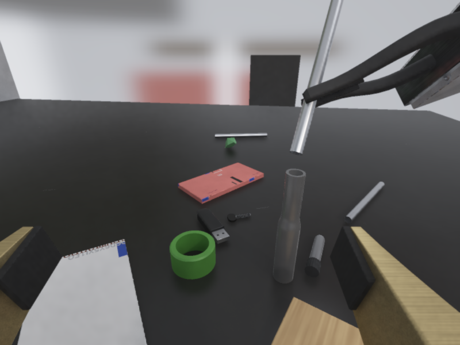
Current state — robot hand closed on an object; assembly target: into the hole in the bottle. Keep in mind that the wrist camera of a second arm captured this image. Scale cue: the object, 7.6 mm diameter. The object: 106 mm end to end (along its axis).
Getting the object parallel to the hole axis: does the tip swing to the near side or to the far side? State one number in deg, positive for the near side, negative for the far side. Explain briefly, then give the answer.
If it were straight, the object would be seen about 70° from end-on
It's seen about 103° from end-on
Its back end leans 103 - 70 = 33° to the far side, so its tip points to the near side
So: -33
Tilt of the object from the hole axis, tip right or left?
left
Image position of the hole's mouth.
[295, 172]
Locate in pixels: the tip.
[296, 153]
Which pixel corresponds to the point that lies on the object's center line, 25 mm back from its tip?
[306, 113]
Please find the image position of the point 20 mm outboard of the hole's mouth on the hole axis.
[299, 141]
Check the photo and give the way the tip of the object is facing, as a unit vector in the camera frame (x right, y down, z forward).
[-0.28, 0.96, -0.09]
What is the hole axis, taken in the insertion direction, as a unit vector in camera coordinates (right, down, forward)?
[0.00, 0.91, 0.42]
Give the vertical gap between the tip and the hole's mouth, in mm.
12.3 mm
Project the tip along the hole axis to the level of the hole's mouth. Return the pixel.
[293, 171]
